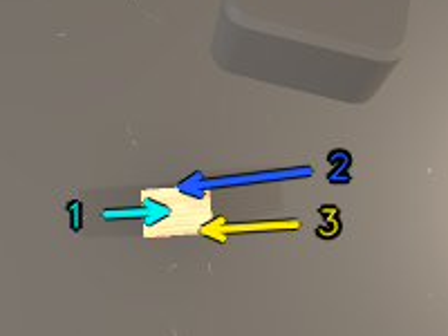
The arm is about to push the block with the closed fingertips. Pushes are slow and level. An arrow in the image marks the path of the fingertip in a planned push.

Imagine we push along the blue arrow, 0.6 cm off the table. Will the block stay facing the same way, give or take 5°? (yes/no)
no
